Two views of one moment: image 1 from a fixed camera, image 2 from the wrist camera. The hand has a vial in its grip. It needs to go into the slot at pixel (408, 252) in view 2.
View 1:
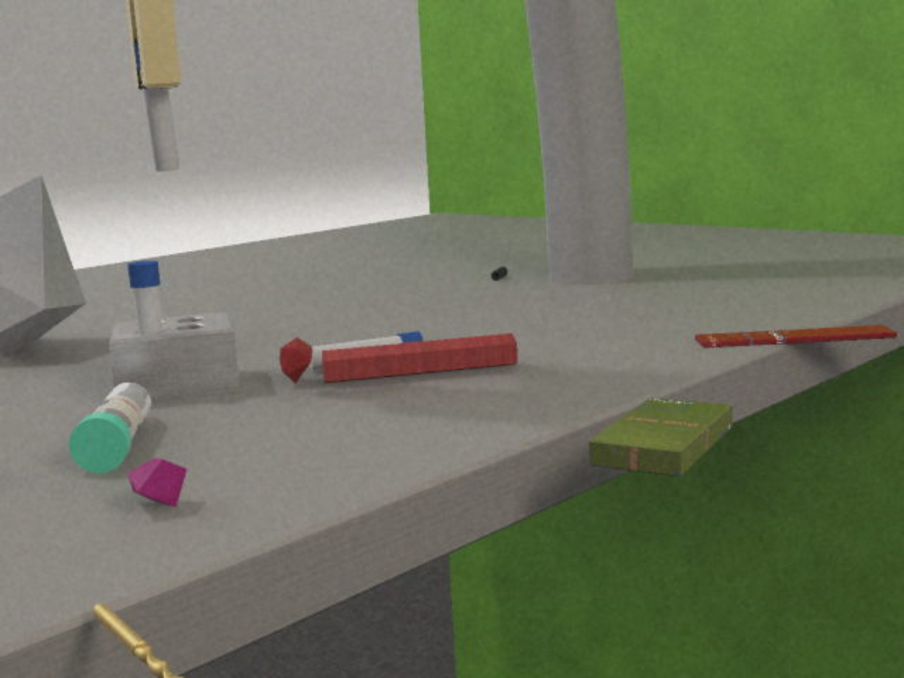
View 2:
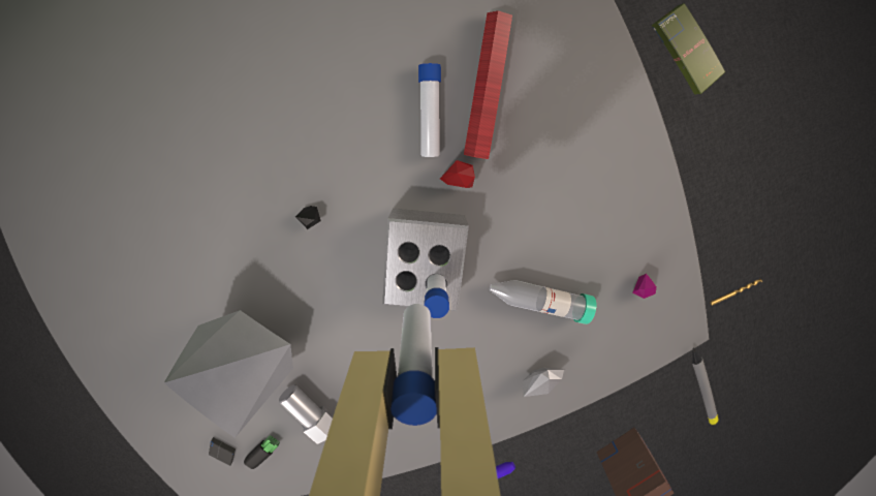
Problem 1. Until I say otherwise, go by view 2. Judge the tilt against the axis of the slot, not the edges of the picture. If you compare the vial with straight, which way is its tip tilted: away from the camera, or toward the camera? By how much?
Toward the camera, 2.5 degrees

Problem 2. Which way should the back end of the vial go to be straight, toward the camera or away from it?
Toward the camera, by 2.5°.

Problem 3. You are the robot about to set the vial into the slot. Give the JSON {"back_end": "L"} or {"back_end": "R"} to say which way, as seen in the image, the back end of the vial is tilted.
{"back_end": "R"}

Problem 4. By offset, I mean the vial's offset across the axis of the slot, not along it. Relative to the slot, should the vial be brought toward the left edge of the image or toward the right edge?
It should be brought toward the left edge.

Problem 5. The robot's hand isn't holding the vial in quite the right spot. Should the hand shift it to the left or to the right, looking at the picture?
It should shift it to the left.

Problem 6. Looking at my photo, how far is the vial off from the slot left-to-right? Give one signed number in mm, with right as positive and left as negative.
+8.2 mm

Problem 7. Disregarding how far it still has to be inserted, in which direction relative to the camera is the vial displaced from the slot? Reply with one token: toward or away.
away
